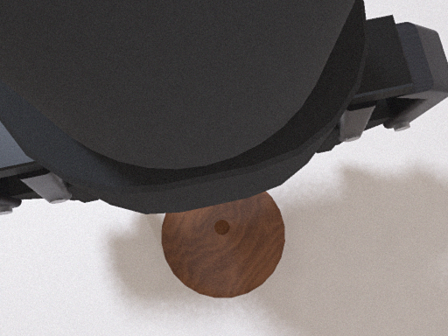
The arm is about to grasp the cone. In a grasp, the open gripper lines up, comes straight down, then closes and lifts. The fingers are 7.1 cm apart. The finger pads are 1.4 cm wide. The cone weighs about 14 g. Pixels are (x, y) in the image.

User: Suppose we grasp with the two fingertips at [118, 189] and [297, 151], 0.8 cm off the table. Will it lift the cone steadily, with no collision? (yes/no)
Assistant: no
